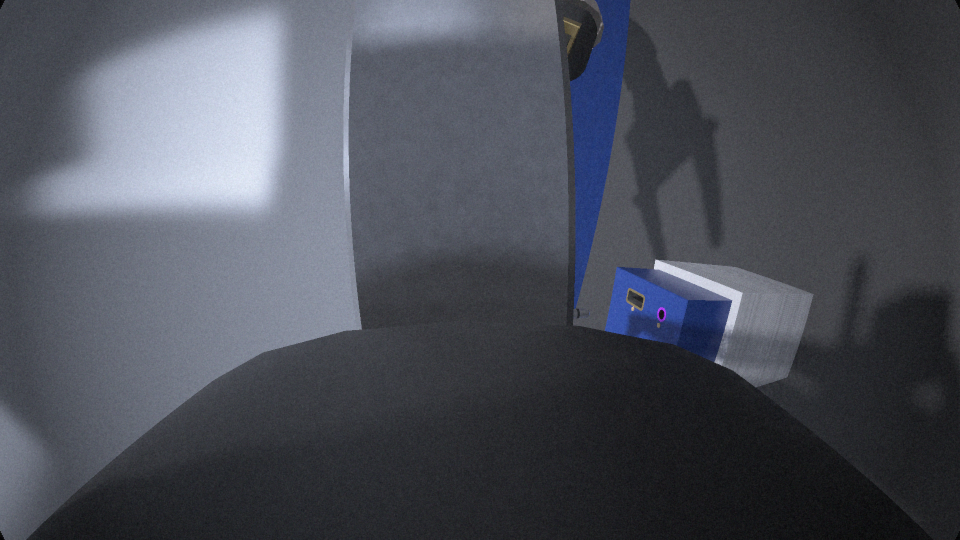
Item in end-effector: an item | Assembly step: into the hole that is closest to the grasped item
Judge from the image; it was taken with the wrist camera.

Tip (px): [587, 312]
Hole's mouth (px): [661, 314]
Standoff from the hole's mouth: 35.8 mm
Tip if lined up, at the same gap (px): [586, 314]
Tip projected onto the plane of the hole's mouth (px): [662, 312]

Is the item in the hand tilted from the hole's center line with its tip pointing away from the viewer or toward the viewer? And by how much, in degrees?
Can't tell exactly from this view: somewhere between 20 deg toward and 17 deg away. I'd look again from closer, or from another side.

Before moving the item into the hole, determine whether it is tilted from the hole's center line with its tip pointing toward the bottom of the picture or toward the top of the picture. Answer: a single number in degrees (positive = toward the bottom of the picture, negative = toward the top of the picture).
-3
